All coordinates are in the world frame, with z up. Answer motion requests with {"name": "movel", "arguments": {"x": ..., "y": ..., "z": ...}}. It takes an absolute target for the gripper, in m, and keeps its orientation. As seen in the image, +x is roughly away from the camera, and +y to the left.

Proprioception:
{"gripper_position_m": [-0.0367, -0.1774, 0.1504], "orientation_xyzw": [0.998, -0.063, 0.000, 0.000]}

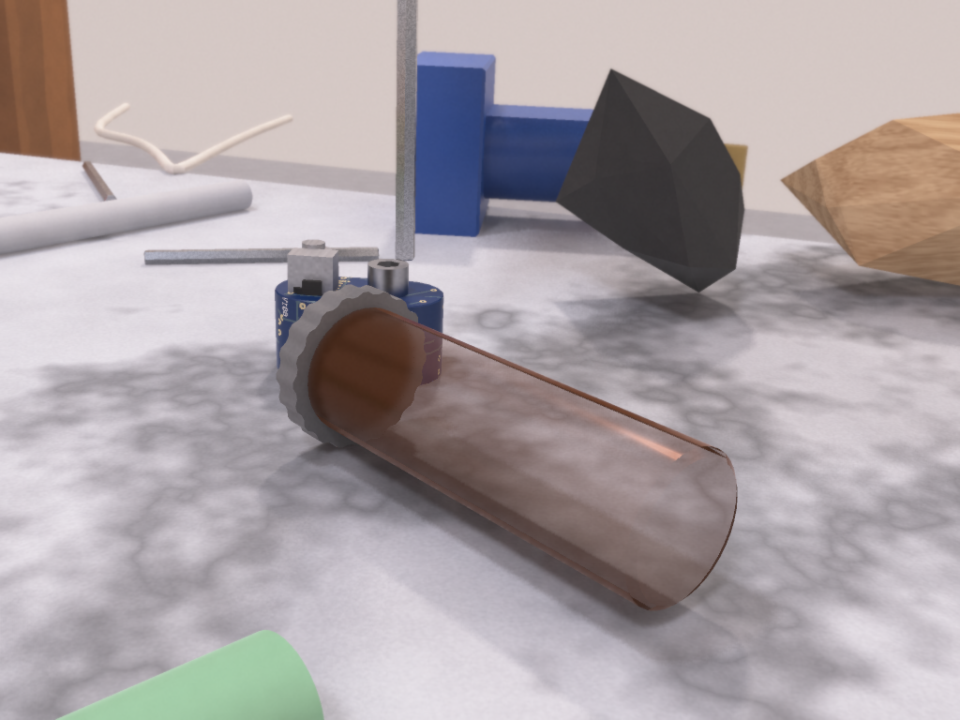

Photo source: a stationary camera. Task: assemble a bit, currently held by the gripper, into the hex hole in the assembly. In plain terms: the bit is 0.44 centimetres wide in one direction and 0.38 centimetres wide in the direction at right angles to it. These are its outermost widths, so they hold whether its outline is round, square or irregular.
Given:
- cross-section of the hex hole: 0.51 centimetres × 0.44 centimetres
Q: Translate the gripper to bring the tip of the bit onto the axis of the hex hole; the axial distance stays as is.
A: {"name": "movel", "arguments": {"x": -0.0360, "y": -0.1739, "z": 0.1504}}

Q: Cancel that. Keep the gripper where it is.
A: {"name": "movel", "arguments": {"x": -0.0367, "y": -0.1774, "z": 0.1504}}
